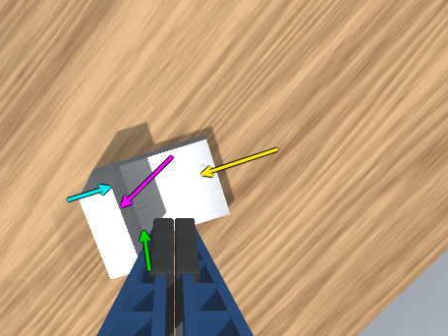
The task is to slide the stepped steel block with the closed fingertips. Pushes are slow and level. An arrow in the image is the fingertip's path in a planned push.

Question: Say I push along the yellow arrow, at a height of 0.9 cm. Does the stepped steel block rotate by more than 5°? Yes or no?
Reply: No
